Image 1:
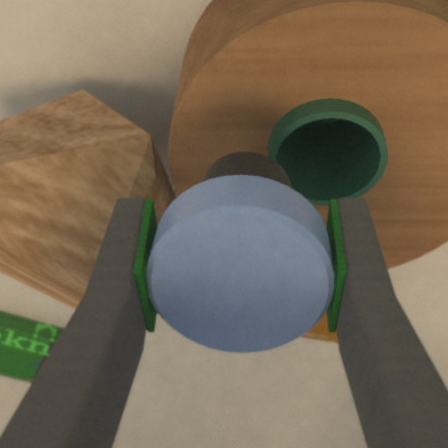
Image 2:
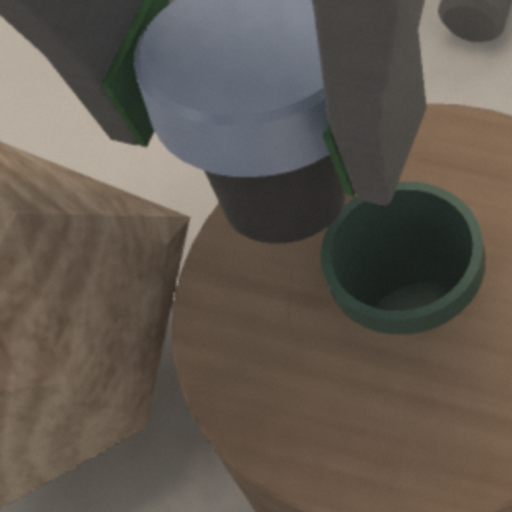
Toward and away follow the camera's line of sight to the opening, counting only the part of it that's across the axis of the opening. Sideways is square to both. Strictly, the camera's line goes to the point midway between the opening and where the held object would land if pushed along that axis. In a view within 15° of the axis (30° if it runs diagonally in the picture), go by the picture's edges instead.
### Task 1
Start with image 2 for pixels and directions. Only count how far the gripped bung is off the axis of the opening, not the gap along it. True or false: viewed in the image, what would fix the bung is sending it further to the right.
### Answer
True
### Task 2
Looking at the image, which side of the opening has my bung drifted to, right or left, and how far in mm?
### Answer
Left, 15.1 mm
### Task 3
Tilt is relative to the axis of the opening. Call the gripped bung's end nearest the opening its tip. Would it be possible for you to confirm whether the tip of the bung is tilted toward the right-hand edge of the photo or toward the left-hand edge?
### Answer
It is tilted toward the left-hand edge.
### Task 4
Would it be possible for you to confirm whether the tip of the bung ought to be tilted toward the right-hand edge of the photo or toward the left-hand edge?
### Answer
It ought to be tilted toward the right-hand edge.
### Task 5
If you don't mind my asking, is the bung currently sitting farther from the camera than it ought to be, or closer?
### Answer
farther
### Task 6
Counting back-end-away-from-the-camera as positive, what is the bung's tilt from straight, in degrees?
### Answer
9 degrees
